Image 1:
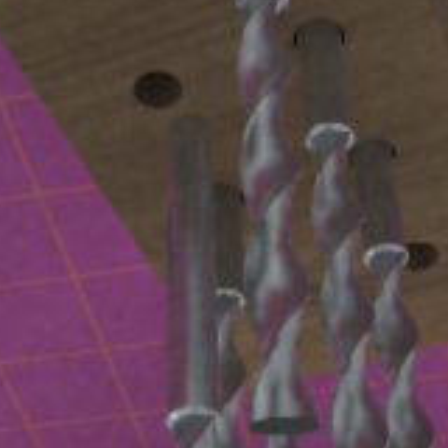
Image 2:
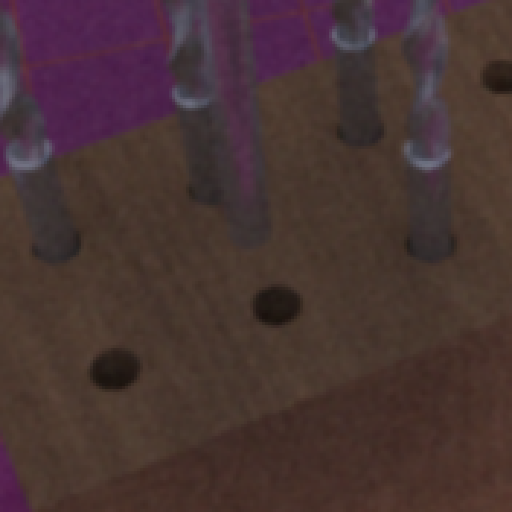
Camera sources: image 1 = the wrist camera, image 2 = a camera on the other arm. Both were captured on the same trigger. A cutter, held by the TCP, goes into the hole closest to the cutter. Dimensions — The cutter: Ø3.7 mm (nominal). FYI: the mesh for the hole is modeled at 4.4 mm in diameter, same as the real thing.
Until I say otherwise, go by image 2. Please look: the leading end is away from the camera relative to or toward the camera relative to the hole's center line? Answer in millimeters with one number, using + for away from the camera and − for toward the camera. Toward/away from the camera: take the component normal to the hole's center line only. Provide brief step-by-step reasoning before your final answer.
Image 2: leading end at [250, 234], hole at [276, 305]
Image 1: leading end at [187, 127], hole at [158, 90]
Let g be the gap along the axis, d the offset away from image 2's camera, and s the offset to the right in image 2
s ≈ -1.3 mm
In image 2 it looks 6.2 mm out along the axis: 0.59 g + 0.8 d + 0.01 s = 6.2
In image 1 it looks 3.0 mm out along the axis: 0.65 g - 0.13 d + 0.75 s = 3.0
Solving: g = 6.7 mm, d = 2.8 mm
Answer: 2.8
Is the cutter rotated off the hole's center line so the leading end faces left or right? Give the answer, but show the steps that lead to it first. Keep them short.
Leading end at [250, 234]
20 mm back along its center line: [229, 65]
If it were straight, that would be at [223, 69]
The difference has a component of 7.4 px right
At about 13.26 px/mm, that's 7.4 / 13.26 = 0.6 mm
Its back end leans asin(0.6 / 20) = 2° that way, so its leading end points left
Answer: Left
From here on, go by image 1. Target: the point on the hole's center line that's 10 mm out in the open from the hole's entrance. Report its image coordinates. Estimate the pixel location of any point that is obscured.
[155, 170]
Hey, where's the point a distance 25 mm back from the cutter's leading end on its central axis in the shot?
[193, 377]
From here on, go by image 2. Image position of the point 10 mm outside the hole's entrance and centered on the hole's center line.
[265, 233]
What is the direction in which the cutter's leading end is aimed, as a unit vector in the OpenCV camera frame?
[-0.02, 0.59, 0.81]
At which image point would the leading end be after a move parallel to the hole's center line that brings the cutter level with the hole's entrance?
[257, 281]
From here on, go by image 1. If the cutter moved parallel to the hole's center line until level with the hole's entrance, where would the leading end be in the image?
[188, 76]
